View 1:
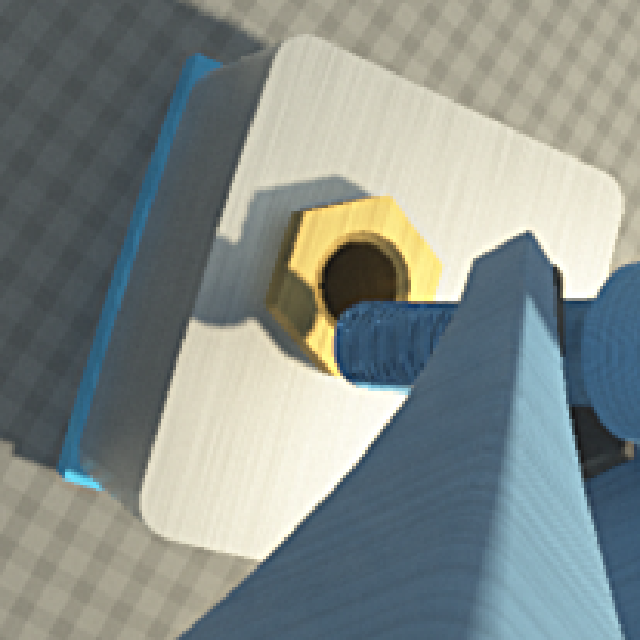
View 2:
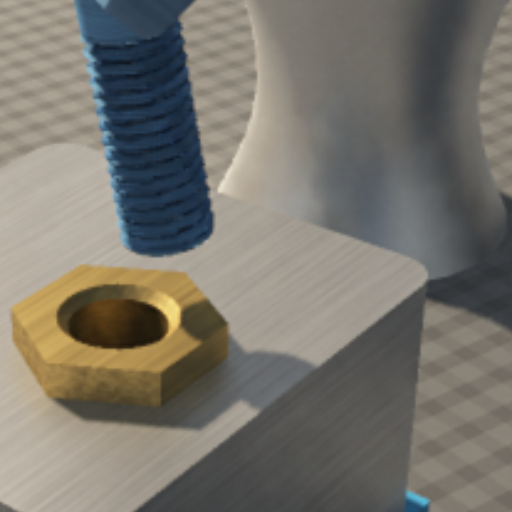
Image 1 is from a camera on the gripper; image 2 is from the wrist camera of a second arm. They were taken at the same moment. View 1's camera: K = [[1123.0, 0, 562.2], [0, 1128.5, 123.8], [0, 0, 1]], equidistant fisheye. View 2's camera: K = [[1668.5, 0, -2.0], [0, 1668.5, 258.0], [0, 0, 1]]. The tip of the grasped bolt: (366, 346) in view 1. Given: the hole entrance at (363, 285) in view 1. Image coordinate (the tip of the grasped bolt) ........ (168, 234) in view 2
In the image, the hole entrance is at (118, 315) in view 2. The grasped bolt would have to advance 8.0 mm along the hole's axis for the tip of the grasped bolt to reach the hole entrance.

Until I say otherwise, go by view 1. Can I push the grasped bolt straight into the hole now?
Not yet. Tilt the grasped bolt's back end 4° down in the image and 9° towards the camera, pivoting on its tip. Move the grasped bolt 8.3 mm up in the image and 2.6 mm away from the camera. Then slide it straight in.
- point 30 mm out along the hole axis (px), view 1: (478, 292)
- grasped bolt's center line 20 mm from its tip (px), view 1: (464, 349)
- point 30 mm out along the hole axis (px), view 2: (116, 91)
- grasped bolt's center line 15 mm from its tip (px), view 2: (148, 125)
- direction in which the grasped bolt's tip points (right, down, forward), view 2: [0.21, 0.86, 0.47]
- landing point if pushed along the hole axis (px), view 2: (168, 289)
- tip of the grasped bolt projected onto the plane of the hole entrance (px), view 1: (340, 342)

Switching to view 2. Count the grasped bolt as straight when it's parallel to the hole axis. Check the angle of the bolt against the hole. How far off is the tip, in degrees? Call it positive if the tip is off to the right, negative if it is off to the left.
+9°

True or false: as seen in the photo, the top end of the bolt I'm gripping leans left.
True
